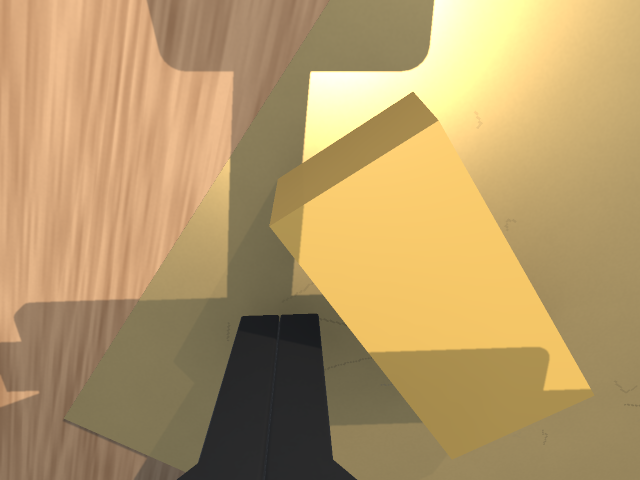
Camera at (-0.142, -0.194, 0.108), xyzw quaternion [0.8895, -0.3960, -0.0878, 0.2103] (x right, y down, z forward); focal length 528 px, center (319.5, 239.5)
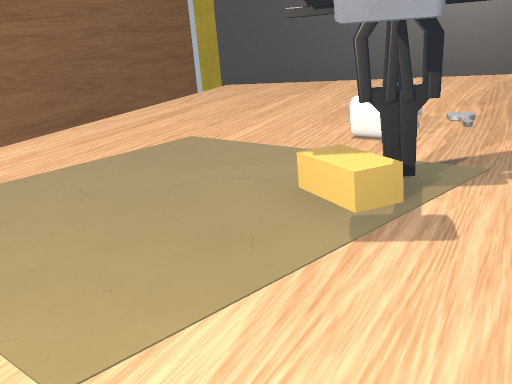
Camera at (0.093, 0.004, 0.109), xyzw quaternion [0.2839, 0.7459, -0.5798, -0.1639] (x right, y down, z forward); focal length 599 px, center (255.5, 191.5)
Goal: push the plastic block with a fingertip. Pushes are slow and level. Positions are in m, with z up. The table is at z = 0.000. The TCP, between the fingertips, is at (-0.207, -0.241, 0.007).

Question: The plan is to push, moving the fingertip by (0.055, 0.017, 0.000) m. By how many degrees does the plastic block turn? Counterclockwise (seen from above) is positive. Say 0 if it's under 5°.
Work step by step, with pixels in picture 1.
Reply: The push goes from (282, 354) to (402, 138).
In picture 1, it goes mostly up.
The center of mass is at (433, 285). Projected to the push's height, it's at (429, 273).
The push's line passes left of the center of mass.
Pushing up, left of the center of mass, turns it clockwise.
Answer: -44
